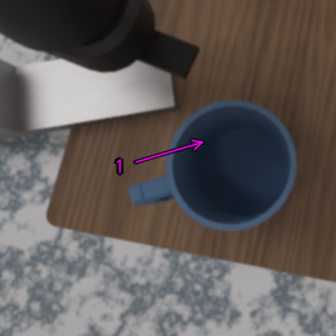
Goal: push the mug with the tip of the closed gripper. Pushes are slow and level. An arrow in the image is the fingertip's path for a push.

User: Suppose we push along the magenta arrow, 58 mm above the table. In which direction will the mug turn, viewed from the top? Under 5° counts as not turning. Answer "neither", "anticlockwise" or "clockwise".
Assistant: clockwise
